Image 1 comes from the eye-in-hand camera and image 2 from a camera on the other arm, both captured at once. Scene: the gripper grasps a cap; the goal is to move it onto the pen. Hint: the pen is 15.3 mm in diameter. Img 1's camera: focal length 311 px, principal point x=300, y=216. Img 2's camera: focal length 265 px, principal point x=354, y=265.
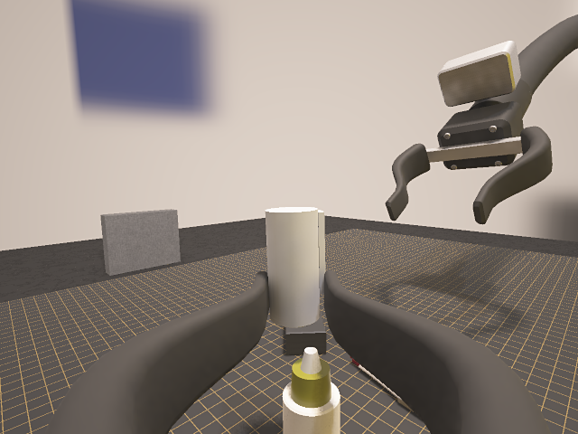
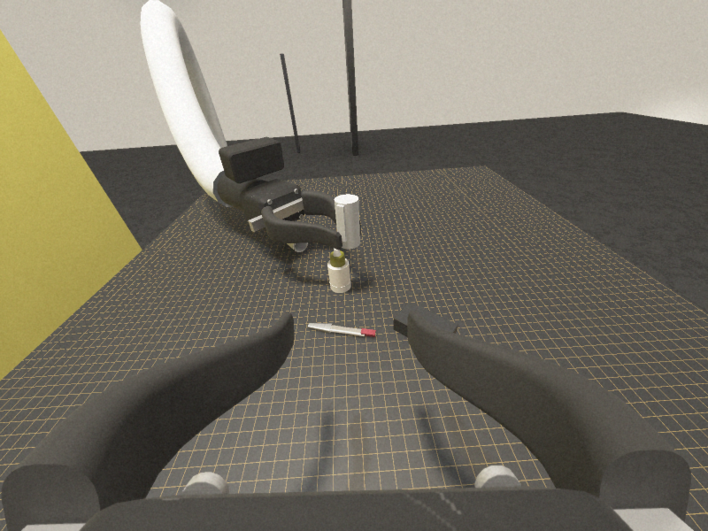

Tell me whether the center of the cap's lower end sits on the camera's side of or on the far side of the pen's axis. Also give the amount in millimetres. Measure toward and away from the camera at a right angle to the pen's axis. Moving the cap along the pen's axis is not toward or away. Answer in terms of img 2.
4.9 mm to the camera's side
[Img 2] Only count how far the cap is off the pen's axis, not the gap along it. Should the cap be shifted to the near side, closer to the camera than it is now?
No
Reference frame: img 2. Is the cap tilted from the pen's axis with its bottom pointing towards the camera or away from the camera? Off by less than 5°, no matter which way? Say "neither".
neither
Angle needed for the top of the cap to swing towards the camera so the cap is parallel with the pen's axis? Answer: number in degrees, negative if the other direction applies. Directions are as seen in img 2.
+1
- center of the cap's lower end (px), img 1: x=294, y=316
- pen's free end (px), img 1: x=310, y=350
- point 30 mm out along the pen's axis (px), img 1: x=310, y=269
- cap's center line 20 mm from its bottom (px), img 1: x=293, y=267
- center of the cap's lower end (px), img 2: x=349, y=243
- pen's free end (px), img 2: x=336, y=248
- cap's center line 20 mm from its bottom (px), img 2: x=348, y=223
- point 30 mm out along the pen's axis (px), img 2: x=332, y=220
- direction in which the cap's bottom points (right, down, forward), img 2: [0.05, 0.81, 0.59]
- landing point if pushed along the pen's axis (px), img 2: x=349, y=250
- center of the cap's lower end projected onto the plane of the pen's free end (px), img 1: x=295, y=334
